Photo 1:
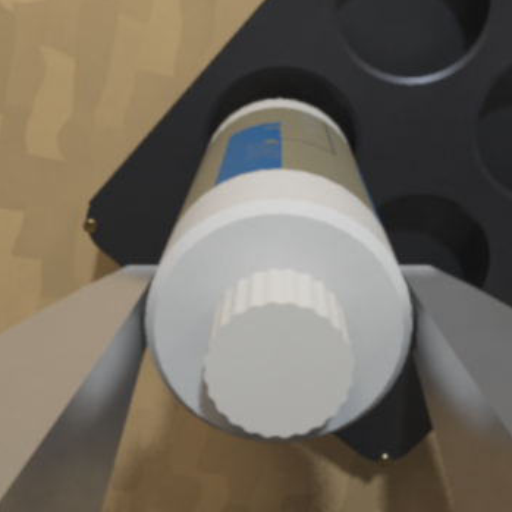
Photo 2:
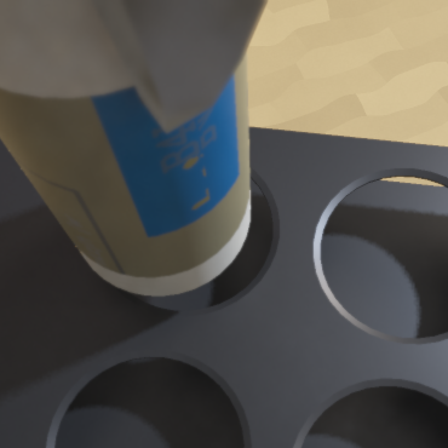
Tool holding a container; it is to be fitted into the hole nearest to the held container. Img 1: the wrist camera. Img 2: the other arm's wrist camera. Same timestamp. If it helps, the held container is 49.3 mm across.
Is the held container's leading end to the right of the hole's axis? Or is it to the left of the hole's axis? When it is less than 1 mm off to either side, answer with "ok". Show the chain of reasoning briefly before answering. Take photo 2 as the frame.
Leading end at (162, 215), hole at (186, 227)
Gap along the axis ≈ 11.5 mm
Pushed straight in, it lands at (168, 234)
Its miss has a component of 19.0 px to the left
Scale that way ≈ 3.33 px/mm
Offset = 19.0 / 3.33 = 5.7 mm
So: Left
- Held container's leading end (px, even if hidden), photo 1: (278, 170)
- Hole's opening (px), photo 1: (282, 145)
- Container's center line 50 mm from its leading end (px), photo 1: (278, 227)
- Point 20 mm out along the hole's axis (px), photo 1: (282, 161)
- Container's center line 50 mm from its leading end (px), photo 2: (123, 94)
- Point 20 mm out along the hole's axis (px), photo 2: (177, 193)
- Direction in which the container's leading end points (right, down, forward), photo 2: [0.02, 0.26, 0.97]
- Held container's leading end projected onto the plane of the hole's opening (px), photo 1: (278, 161)
